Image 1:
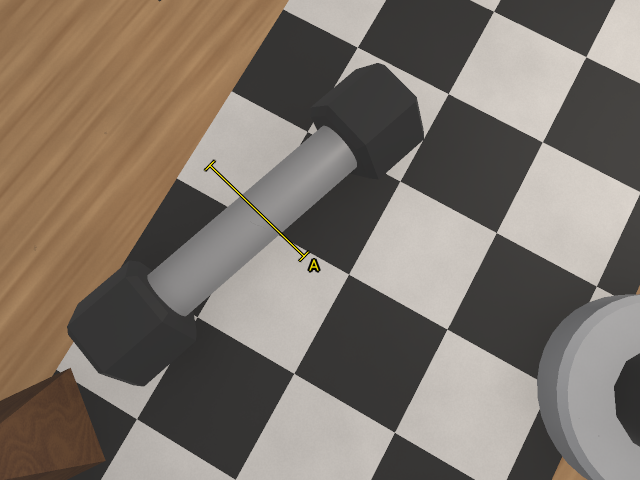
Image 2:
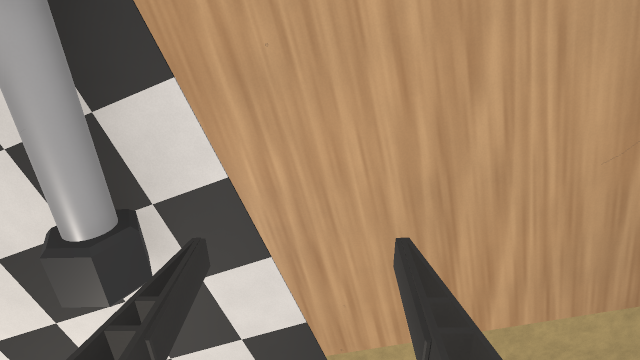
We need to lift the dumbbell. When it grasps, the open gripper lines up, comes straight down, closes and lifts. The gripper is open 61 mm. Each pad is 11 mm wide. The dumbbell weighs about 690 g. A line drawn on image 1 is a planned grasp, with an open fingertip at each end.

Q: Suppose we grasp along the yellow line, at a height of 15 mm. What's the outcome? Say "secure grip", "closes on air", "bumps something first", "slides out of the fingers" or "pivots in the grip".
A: secure grip

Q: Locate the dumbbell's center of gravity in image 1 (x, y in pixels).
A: (255, 219)
